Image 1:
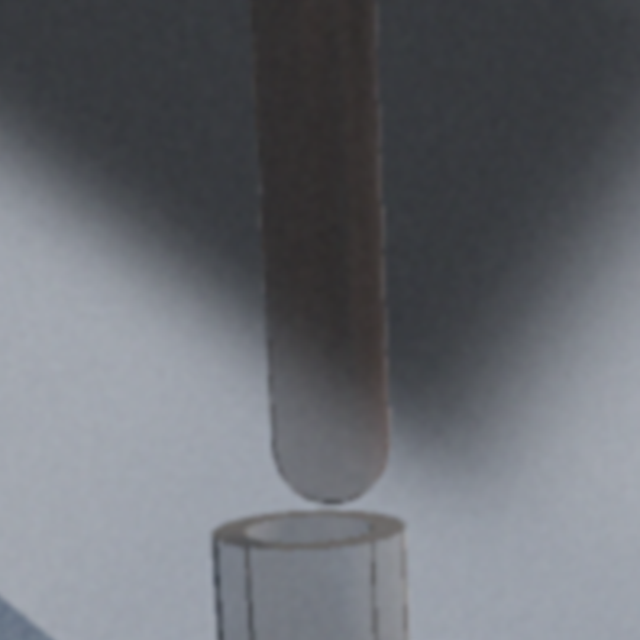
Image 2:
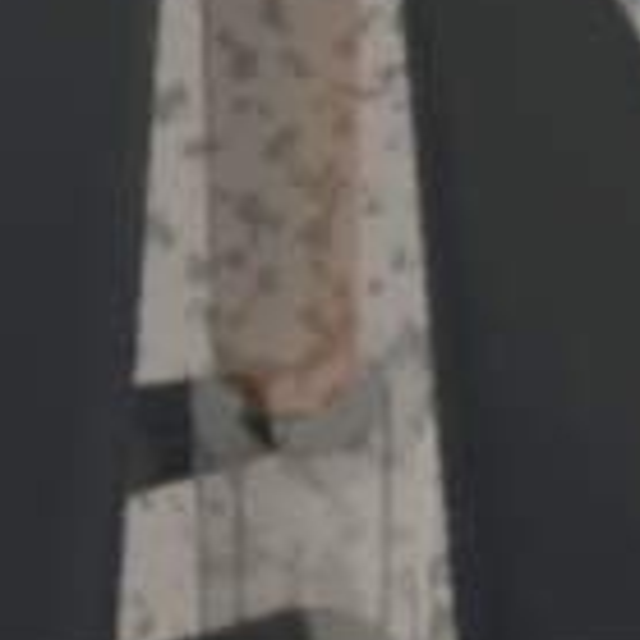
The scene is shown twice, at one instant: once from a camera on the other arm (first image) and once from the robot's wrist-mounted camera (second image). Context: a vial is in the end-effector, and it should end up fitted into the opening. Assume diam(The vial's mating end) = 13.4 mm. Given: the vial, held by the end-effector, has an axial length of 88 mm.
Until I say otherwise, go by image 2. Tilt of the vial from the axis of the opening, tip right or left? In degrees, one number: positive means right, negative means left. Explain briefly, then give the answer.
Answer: Tip at (284, 394)
30 mm back along its center line: (282, 132)
If it were straight, that would be at (282, 132)
The difference has a component of 0.0 px right
At about 11.54 px/mm, that's 0.0 / 11.54 = 0.0 mm
Its rear end leans asin(0.0 / 30) = 0° that way
Final answer: 0
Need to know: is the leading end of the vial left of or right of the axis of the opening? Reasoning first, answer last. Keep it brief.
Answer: Tip at (284, 394), opening at (312, 395)
Gap along the axis ≈ 3.6 mm
Pushed straight in, it lands at (284, 423)
Its miss has a component of 28.3 px left
Scale that way ≈ 10.68 px/mm
Offset = 28.3 / 10.68 = 2.6 mm
Final answer: left
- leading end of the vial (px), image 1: (333, 502)
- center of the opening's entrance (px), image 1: (308, 528)
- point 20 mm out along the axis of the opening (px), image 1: (301, 357)
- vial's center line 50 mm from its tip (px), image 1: (314, 44)
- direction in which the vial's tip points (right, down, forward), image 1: [0.04, 0.98, 0.22]
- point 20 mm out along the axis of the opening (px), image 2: (312, 229)
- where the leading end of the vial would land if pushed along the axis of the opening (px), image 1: (334, 533)
